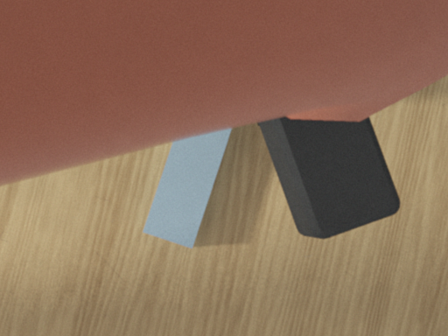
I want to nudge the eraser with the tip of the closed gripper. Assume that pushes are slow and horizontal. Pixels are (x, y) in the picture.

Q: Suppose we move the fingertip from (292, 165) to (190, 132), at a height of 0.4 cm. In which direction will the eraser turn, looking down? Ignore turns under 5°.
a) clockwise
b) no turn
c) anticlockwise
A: c
